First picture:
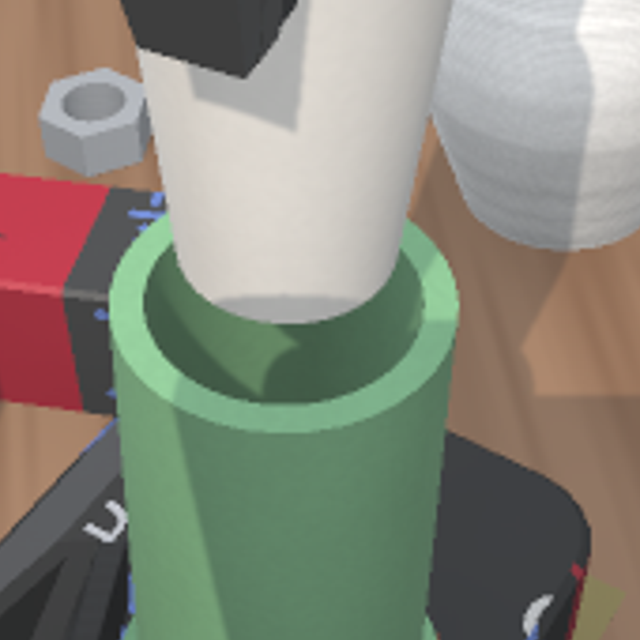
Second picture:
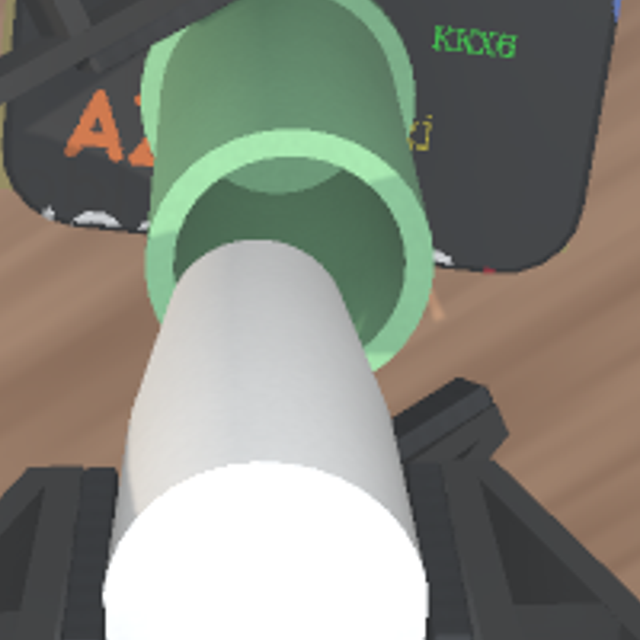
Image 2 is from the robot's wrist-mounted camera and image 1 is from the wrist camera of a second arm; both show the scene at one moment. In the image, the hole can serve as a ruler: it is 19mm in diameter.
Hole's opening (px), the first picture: [284, 298]
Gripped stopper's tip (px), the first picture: [287, 243]
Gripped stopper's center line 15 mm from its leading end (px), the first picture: [289, 54]
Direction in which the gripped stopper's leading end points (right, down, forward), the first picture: [-0.03, 0.71, 0.70]
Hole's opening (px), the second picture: [289, 266]
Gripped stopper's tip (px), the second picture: [256, 322]
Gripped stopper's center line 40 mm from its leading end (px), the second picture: [264, 577]
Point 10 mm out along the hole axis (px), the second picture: [292, 313]
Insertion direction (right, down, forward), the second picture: [0.02, -0.31, 0.95]
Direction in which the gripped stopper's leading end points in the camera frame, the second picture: [0.02, -0.31, 0.95]
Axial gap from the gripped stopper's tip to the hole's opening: 8.3 mm
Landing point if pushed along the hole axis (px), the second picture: [255, 283]
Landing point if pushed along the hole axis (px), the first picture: [286, 332]
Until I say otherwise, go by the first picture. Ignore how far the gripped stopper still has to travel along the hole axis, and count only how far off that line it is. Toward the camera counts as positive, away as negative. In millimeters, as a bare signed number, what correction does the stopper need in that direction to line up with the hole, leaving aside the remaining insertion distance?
-3.2
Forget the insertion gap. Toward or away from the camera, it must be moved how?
Away from the camera
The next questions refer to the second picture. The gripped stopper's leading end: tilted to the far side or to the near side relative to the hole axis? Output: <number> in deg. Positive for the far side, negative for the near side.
0
